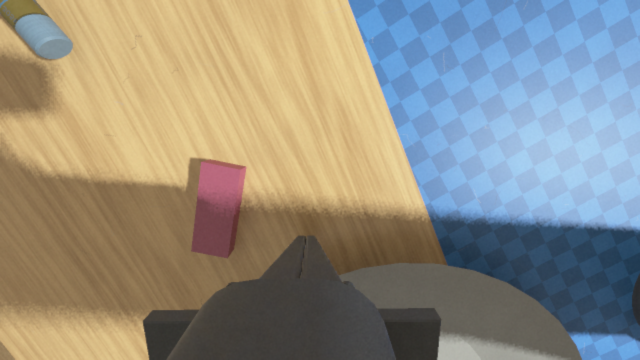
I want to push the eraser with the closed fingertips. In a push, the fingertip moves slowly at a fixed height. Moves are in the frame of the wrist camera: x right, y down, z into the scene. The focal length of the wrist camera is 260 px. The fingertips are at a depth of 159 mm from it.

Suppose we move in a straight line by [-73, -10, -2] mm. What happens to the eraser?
It slides, and turns clockwise by about 55° (seen from above).

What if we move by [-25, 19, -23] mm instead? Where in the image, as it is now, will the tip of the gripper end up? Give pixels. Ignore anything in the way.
[256, 287]
